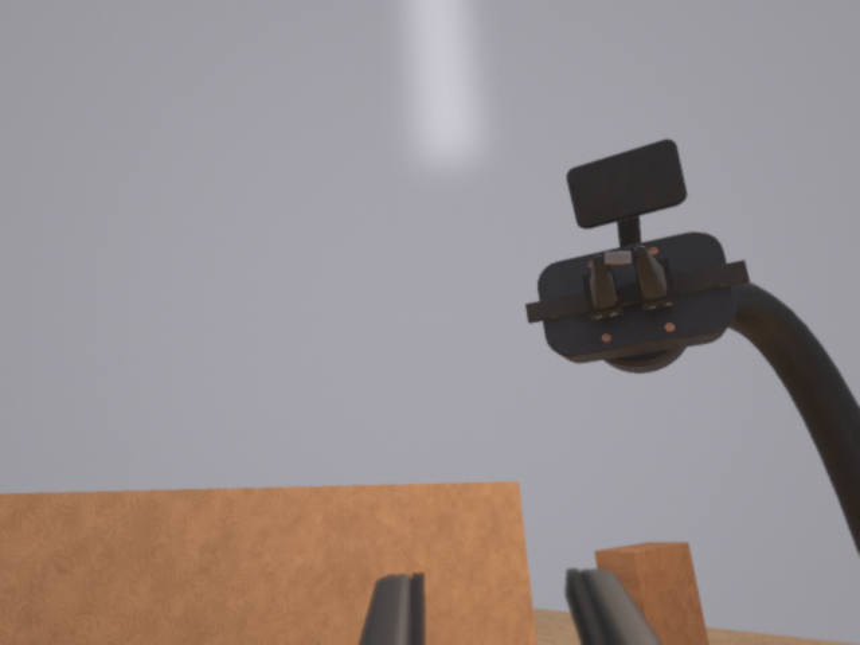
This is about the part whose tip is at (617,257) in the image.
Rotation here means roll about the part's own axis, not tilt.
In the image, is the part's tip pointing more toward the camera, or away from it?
Toward
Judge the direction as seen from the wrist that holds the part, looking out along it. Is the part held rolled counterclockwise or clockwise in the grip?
Counterclockwise
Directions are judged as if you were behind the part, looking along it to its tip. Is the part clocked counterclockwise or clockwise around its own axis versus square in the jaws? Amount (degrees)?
Counterclockwise, 11 degrees
